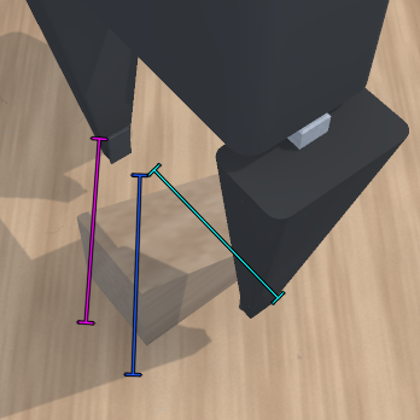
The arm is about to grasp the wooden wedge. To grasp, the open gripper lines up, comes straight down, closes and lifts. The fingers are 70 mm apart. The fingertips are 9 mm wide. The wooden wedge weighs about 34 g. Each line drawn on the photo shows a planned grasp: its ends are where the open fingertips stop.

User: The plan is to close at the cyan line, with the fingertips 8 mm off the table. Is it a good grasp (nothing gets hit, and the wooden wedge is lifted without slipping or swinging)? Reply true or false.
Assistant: true
